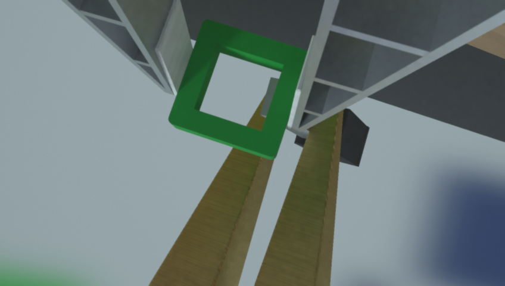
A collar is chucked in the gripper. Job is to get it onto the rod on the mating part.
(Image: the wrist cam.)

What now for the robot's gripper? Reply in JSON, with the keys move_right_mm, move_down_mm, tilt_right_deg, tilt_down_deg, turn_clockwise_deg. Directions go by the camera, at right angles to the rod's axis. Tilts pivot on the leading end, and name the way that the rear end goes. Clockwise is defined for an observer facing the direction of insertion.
{"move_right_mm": 10.1, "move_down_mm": -1.0, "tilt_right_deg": -21, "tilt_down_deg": -2, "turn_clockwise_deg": -2}
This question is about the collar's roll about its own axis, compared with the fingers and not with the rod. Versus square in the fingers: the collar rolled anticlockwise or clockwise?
clockwise
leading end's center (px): [240, 93]
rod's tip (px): [282, 99]
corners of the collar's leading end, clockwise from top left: [207, 28], [308, 60], [274, 161], [172, 127]
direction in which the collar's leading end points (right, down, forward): [0.03, 0.13, 0.99]
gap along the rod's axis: 18 mm
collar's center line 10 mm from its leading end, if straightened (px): [228, 86]
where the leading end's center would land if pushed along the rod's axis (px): [259, 104]
